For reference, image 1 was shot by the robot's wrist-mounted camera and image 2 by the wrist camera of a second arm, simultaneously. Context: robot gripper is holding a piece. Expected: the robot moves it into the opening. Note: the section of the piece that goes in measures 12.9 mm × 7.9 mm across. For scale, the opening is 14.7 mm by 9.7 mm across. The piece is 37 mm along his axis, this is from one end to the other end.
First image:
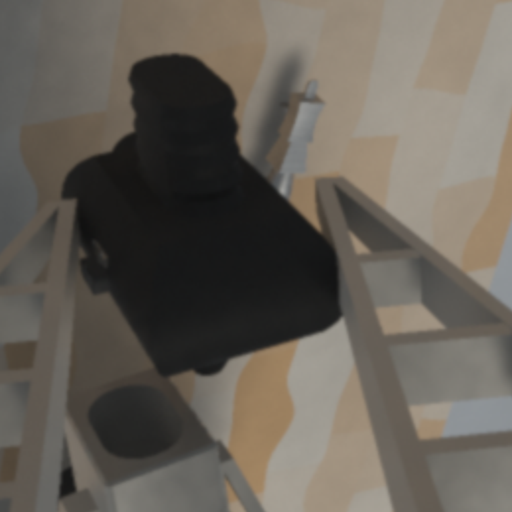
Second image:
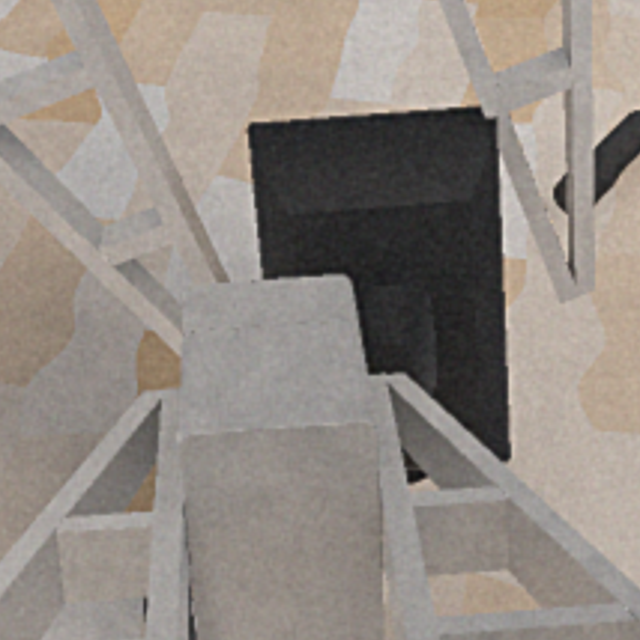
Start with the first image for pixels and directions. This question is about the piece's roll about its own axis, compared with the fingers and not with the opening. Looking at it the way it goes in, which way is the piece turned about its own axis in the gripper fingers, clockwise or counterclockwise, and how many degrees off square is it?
18° counterclockwise

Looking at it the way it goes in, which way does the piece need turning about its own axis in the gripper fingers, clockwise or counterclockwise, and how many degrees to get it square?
18° clockwise

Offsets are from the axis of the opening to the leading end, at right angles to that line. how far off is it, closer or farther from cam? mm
farther, 4.7 mm

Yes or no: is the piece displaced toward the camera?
No

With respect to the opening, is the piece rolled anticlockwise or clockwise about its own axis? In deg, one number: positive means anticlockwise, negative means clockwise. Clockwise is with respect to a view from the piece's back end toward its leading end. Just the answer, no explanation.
-2

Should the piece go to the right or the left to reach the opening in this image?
The left

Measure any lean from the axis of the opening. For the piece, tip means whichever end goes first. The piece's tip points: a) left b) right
a

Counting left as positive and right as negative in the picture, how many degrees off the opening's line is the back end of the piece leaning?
-2°
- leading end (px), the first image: x=204, y=361
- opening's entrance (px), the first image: x=135, y=420
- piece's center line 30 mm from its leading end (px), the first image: x=185, y=135
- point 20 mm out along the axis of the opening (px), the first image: x=109, y=273
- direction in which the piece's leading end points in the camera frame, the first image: [0.05, 0.91, 0.41]
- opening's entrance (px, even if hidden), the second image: x=274, y=380
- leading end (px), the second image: x=393, y=377
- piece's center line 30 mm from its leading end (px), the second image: x=378, y=239
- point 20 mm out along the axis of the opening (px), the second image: x=267, y=285
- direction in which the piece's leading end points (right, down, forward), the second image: [0.04, 0.43, -0.90]
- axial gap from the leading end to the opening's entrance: 3.2 mm
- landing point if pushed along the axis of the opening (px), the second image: x=396, y=394
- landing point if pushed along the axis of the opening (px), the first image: x=207, y=383

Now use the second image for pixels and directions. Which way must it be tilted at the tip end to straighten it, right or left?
right

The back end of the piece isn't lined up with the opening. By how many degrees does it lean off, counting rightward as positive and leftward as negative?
+2°
